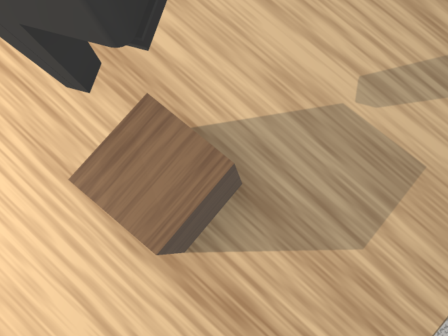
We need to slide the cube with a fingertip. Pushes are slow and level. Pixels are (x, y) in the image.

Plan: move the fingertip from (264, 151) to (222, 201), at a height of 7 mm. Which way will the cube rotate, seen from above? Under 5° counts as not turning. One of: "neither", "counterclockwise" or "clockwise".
clockwise
